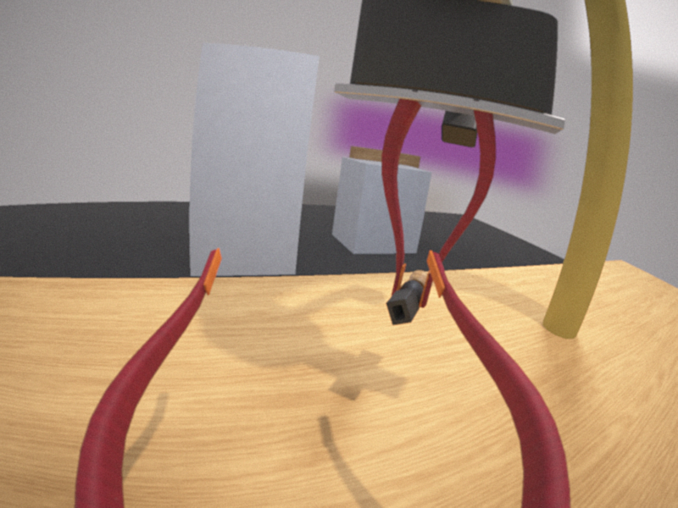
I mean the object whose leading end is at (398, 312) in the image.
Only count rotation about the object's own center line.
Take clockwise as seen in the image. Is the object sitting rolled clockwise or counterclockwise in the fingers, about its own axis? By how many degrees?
counterclockwise, 29 degrees
